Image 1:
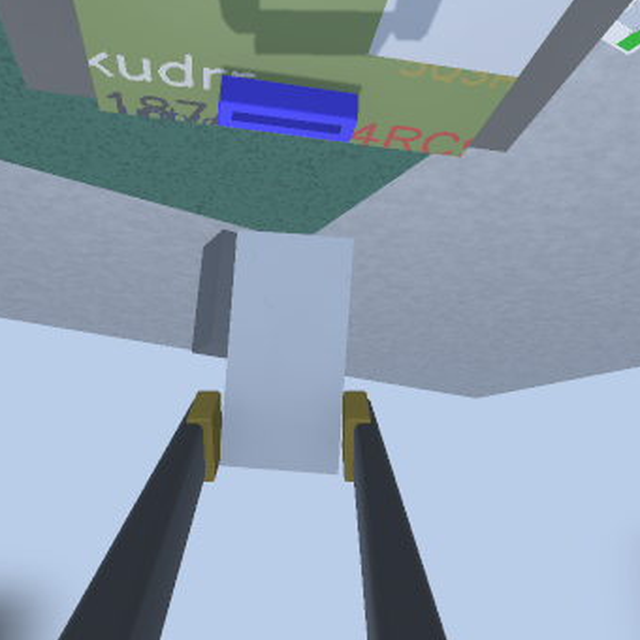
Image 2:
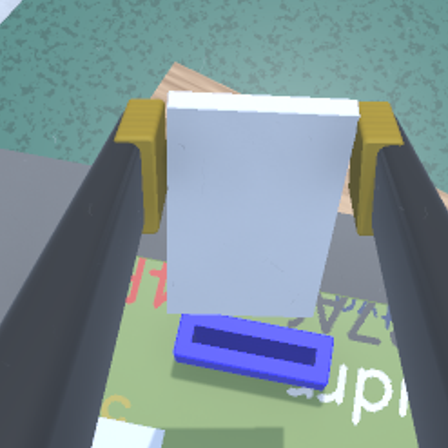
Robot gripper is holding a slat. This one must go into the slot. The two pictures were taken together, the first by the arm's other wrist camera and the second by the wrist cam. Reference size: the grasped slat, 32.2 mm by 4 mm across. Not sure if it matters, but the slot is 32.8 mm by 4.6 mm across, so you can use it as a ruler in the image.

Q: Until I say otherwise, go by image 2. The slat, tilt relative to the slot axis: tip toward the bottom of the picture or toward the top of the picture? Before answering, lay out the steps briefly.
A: Tip at [240, 308]
50 mm back along its center line: [257, 159]
If it were straight, that would be at [246, 235]
The difference has a component of 81.0 px toward the top of the picture
At about 5.36 px/mm, that's 81.0 / 5.36 = 15.1 mm
Its rear end leans asin(15.1 / 50) = 18° that way, so its tip points toward the bottom of the picture
Final answer: Down
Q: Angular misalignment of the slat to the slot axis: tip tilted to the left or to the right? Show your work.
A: Tip at [240, 308]
50 mm back along its center line: [257, 159]
If it were straight, that would be at [246, 235]
The difference has a component of 11.1 px to the right
At about 5.72 px/mm, that's 11.1 / 5.72 = 1.9 mm
Its rear end leans asin(1.9 / 50) = 2° that way, so its tip points to the left
Final answer: Left
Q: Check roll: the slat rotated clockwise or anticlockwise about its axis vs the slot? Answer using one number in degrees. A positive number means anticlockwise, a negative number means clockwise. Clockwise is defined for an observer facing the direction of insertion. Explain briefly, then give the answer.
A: Across its tip, its midline runs from [167, 306] to [312, 310]
Matched to the slot, that would run from [169, 294] to [311, 321]
So it's rolled about 10° anticlockwise
Final answer: 10
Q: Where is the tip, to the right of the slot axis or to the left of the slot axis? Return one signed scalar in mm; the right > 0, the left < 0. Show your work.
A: Tip at [240, 308], slot at [254, 345]
Gap along the axis ≈ 36.1 mm
Pushed straight in, it lands at [237, 342]
Its miss has a component of 16.8 px to the left
Scale that way ≈ 3.82 px/mm
Offset = 16.8 / 3.82 = 4.4 mm
Final answer: -4.4
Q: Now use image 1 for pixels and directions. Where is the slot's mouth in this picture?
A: [287, 123]
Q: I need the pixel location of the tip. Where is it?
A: [295, 234]
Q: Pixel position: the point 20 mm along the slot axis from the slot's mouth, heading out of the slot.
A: [283, 181]
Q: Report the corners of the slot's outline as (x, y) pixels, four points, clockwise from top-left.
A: [232, 111], [342, 125], [339, 134], [231, 120]
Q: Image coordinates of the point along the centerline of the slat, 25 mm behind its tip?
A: [289, 324]
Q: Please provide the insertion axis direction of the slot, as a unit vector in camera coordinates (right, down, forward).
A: [0.04, -0.93, 0.37]
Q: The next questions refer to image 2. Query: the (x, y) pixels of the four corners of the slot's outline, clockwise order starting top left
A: [194, 324], [317, 348], [314, 366], [190, 342]
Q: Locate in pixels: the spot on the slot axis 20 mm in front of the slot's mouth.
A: [257, 328]
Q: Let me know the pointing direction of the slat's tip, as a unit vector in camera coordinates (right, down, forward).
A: [-0.08, 0.70, 0.71]
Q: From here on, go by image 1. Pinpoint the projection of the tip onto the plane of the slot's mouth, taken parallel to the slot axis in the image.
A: [301, 125]
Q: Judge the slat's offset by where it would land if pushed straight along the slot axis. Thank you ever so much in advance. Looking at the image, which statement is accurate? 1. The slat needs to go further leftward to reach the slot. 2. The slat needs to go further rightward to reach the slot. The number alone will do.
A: 1
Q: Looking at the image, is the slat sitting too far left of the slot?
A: No
